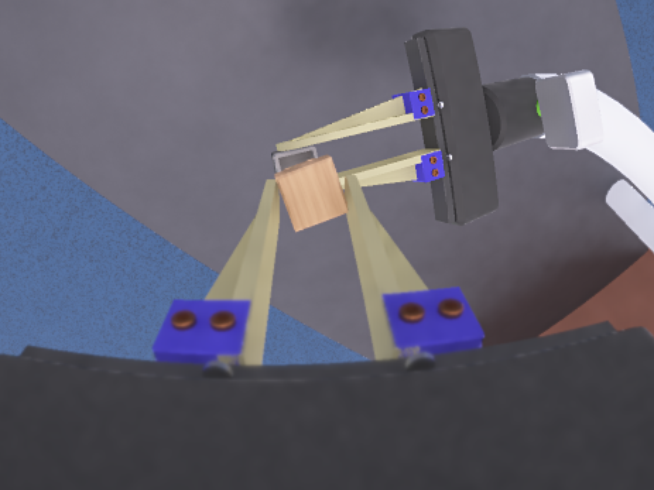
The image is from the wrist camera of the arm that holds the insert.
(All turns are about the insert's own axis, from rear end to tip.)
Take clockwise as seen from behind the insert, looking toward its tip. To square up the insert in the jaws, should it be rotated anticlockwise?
No
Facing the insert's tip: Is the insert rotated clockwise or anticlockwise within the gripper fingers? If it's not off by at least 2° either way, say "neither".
Clockwise
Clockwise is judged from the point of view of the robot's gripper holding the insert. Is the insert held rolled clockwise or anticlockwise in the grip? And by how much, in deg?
Anticlockwise, 17°
